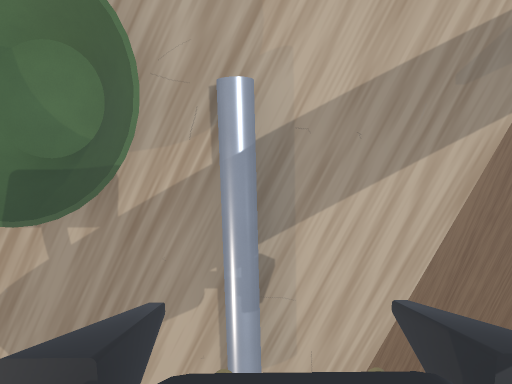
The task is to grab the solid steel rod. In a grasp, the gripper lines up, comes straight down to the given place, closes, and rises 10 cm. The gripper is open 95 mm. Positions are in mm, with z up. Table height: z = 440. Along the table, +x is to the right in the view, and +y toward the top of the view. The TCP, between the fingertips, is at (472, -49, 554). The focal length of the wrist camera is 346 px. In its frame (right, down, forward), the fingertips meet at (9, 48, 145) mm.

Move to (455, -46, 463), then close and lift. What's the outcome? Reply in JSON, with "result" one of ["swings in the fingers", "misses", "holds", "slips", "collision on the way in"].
{"result": "slips"}

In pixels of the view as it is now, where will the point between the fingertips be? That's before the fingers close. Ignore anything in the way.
(243, 240)

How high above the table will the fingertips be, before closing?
23 mm
